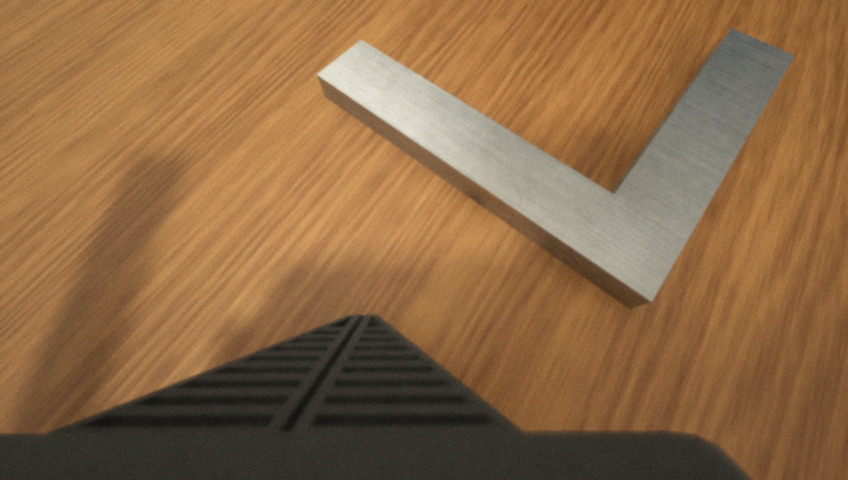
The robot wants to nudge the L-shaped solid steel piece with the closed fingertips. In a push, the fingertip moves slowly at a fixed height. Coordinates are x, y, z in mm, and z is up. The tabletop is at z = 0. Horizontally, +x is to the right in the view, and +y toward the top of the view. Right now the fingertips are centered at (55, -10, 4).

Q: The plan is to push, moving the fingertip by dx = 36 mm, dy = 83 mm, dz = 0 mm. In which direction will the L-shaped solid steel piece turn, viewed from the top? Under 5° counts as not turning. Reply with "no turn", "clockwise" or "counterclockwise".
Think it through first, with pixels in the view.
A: The push goes from (363, 324) to (461, 124).
In the view, it goes mostly up.
The center of mass is at (573, 145).
The push's line passes left of the center of mass.
Pushing up, left of the center of mass, turns it clockwise.
Answer: clockwise
